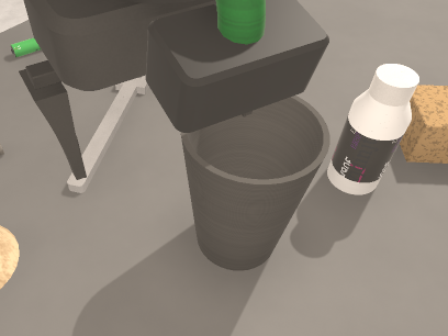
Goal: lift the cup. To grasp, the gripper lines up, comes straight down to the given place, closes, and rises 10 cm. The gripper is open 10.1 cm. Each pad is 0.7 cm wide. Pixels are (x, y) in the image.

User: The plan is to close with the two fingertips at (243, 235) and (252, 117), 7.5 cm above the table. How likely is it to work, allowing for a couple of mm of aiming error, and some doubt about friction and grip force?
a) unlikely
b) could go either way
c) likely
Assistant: c
